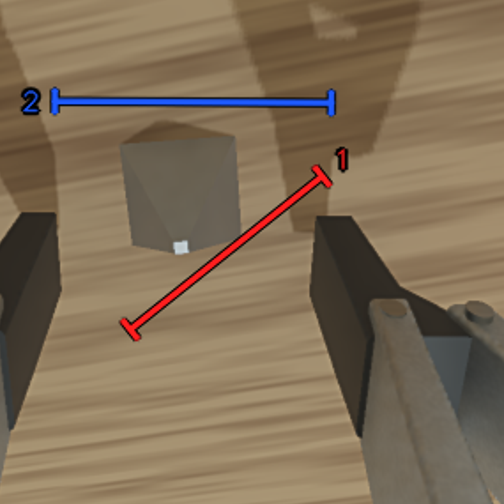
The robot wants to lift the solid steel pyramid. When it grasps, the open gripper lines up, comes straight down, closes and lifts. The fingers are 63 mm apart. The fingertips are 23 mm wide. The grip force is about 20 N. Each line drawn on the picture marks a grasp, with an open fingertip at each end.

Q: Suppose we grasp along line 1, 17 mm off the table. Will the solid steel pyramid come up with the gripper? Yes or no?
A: No
